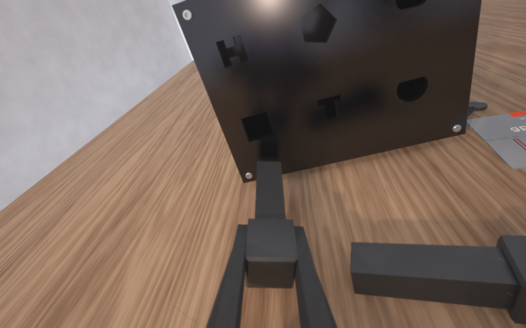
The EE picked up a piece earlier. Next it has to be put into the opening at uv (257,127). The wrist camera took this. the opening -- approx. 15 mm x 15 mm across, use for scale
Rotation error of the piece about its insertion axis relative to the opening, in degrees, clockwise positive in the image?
+17.6
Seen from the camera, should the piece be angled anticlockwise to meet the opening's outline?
Yes
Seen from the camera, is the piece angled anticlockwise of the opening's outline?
No
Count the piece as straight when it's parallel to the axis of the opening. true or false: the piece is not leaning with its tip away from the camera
true
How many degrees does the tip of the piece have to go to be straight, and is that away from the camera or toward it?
1.9°, away from the camera
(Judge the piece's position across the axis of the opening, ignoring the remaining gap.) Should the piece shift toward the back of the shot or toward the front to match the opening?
Toward the front
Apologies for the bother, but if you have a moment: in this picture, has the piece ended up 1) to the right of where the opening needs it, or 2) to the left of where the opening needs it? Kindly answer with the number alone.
1
